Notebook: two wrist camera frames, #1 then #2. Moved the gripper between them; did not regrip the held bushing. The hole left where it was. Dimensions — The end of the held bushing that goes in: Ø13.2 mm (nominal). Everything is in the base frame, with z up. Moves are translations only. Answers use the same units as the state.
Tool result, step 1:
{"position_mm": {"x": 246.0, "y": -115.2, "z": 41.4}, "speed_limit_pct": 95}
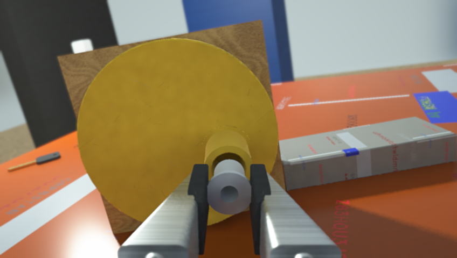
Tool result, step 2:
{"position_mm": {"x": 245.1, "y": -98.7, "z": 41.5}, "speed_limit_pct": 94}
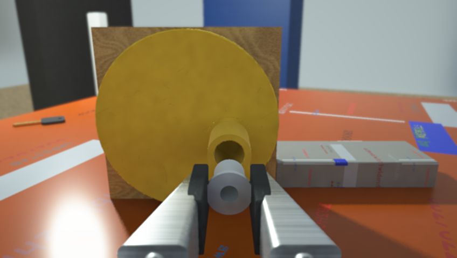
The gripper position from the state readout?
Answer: {"x": 245.1, "y": -98.7, "z": 41.5}

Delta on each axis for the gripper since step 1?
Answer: {"x": -0.9, "y": 16.5, "z": 0.1}
